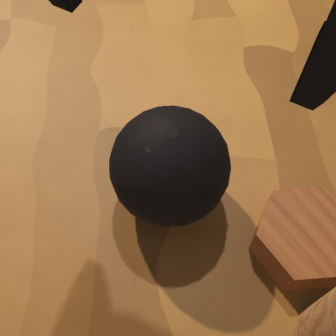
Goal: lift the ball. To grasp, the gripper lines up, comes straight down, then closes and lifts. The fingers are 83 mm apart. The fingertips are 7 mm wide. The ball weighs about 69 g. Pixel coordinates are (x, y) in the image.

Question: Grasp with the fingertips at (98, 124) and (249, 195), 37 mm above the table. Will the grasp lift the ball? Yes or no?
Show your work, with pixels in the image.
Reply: Way in: clear.
The fingers overlap it by 23 mm from their tips.
Width at the pads: 57 mm
Once gripped, the pads press on it about 10° from head-on.
Weight: about 69 g
Center of mass: (169, 166), 1 mm horizontally from the middle of where it's gripped
The pads can hold that.
Answer: Yes
